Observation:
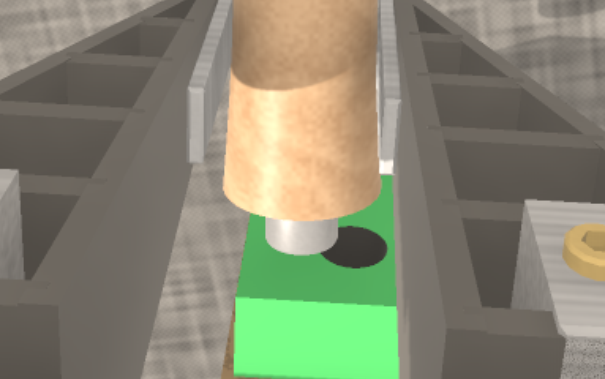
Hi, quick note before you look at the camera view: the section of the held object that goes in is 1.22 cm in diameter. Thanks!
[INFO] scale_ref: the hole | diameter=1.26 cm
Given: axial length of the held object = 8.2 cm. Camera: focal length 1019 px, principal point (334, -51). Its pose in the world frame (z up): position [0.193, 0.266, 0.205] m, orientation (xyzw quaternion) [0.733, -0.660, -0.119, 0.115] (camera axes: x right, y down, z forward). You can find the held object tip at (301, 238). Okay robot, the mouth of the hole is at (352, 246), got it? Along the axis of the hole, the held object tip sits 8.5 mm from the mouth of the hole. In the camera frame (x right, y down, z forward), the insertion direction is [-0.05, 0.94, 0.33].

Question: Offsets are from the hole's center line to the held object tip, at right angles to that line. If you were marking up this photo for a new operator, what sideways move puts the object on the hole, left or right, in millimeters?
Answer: Right, 8.9 mm
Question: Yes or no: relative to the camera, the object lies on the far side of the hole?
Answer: No
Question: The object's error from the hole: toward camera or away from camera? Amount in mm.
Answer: Toward camera, 10.6 mm.
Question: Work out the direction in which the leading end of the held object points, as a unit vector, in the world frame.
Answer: [-0.99, -0.08, 0.13]
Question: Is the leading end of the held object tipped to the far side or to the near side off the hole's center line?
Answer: near side
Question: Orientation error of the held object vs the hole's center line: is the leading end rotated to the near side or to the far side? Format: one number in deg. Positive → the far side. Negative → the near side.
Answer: -7
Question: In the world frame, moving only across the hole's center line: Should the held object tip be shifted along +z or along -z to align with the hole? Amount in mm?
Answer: -z, 10.5 mm
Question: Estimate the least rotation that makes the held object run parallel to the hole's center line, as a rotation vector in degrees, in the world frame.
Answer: [0, -7, -2]
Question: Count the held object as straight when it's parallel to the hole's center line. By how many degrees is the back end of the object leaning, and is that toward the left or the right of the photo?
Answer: 2°, toward the left.
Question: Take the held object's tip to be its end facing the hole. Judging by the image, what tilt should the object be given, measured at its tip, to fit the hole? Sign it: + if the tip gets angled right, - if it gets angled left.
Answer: -2°
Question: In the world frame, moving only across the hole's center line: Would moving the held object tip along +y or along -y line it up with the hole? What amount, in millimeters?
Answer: -y, 9.0 mm
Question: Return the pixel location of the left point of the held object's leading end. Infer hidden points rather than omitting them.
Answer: (267, 236)
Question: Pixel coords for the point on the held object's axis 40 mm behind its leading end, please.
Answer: (305, 6)
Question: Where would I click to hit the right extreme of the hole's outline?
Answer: (387, 248)
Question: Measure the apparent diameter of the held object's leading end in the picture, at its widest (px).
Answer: 69 px
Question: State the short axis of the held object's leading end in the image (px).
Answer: 33 px
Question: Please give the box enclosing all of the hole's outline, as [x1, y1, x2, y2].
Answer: [318, 226, 387, 268]
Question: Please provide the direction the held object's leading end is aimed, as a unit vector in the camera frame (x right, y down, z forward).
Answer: [-0.02, 0.98, 0.20]
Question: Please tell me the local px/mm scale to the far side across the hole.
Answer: 3.3
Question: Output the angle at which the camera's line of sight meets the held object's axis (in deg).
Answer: 63°
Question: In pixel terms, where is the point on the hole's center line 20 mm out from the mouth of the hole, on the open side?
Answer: (359, 148)
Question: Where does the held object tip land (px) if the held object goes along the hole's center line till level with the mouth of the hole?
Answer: (299, 280)
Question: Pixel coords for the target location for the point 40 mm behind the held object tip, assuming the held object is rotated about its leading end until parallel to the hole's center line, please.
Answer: (312, 17)
